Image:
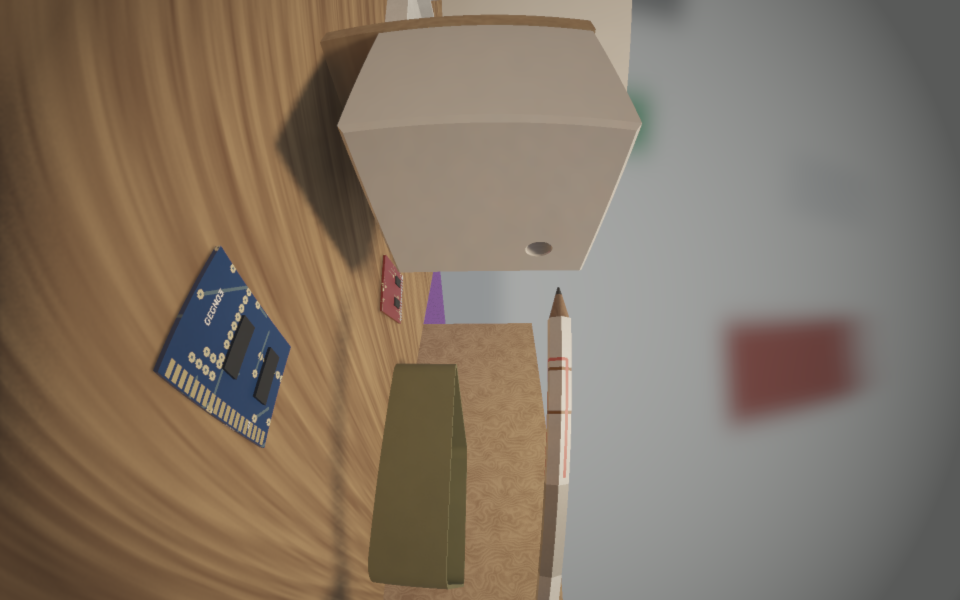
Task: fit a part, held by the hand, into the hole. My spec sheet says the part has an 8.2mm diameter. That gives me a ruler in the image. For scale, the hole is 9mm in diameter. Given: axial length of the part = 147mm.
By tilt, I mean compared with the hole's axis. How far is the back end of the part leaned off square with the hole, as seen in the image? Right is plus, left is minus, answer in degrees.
-4°
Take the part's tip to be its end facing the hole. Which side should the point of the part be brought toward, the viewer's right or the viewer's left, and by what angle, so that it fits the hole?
The viewer's left, 4°
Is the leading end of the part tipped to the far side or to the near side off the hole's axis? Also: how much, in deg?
7 degrees to the near side
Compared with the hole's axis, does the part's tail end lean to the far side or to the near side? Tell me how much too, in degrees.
7 degrees to the far side
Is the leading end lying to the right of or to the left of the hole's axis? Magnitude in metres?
0.0055 m right
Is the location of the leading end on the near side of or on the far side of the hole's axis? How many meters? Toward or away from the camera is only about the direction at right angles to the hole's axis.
0.0006 m to the near side
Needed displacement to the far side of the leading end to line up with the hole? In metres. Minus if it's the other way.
0.0006
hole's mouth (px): (538, 249)
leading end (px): (558, 287)
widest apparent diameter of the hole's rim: 25 px
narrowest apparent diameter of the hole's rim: 13 px
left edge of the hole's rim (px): (526, 250)
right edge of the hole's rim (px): (551, 248)
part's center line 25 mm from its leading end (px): (559, 361)
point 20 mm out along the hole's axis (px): (543, 299)
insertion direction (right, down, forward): [0.00, -0.91, 0.41]
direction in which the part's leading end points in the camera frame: [0.04, -0.96, 0.28]
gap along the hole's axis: 0.0164 m
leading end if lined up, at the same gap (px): (542, 289)
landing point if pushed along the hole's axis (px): (553, 246)
